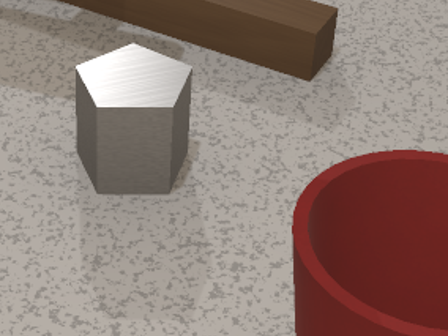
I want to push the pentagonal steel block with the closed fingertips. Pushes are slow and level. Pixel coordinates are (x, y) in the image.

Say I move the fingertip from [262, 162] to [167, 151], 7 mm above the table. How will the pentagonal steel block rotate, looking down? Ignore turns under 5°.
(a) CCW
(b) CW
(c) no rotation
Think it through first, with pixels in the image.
In the image, it goes mostly left.
The center of mass is at [133, 121]. Projected to the push's height, it's at [132, 146].
The push's line passes through the center of mass.
Pushing left, through the center of mass, slides it with almost no turn.
Answer: c
